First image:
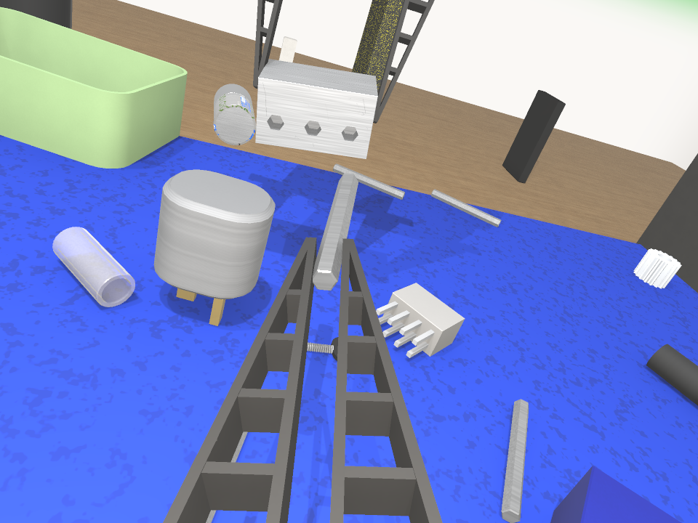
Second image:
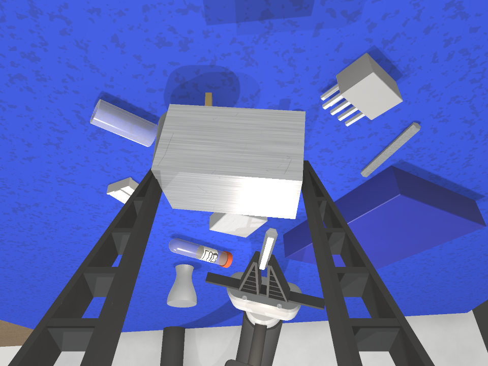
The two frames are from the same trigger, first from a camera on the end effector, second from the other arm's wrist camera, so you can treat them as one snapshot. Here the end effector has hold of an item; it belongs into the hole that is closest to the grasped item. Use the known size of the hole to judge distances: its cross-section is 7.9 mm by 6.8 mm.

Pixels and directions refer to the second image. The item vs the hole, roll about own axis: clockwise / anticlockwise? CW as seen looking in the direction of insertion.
Anticlockwise
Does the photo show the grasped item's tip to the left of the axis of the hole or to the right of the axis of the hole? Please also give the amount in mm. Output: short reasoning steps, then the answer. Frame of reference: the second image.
Leading end at (272, 232), hole at (275, 178)
Gap along the axis ≈ 56.9 mm
Pushed straight in, it lands at (274, 186)
Its miss has a component of 0.9 px to the left
Scale that way ≈ 2.27 px/mm
Offset = 0.9 / 2.27 = 0.4 mm
Answer: 0.4 mm left
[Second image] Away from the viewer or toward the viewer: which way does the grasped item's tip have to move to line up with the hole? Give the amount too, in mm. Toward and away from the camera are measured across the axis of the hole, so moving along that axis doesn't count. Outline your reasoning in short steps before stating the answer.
The second image: leading end at (272, 232), hole at (275, 178)
The first image: leading end at (348, 180), hole at (349, 133)
Let g be the gap along the axis, d the offset away from the second image's camera, and s the offset to the right in the second image
s ≈ -0.4 mm
In the second image it looks 31.8 mm out along the axis: 0.5 g - 0.87 d = 31.8
In the first image it looks 16.5 mm out along the axis: 0.36 g + 0.92 d + 0.14 s = 16.5
Solving: g = 56.5 mm, d = -4.1 mm
Answer: 4.1 mm away
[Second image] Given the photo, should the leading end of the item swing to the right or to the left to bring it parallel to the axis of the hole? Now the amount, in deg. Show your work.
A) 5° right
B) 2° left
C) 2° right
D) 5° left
Leading end at (272, 232)
50 mm back along its center line: (264, 259)
If it were straight, that would be at (270, 258)
The difference has a component of 6.6 px to the left
At about 1.42 px/mm, that's 6.6 / 1.42 = 4.6 mm
Its tail end leans asin(4.6 / 50) = 5° that way, so its leading end points to the right
Answer: D
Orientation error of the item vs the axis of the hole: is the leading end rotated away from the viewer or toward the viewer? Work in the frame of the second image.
Away
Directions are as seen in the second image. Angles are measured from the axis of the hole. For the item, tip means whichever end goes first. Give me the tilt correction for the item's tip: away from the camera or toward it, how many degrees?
Toward the camera, 2°
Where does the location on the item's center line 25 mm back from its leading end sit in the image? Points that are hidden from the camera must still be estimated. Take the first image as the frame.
(341, 212)
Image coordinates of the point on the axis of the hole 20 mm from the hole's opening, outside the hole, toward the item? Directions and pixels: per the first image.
(349, 151)
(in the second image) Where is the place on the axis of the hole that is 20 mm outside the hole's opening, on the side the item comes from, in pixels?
(274, 198)
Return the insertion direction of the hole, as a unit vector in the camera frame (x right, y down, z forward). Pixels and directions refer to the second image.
[-0.05, -0.48, -0.87]
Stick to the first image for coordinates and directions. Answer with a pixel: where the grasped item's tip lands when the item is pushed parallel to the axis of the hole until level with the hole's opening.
(350, 125)
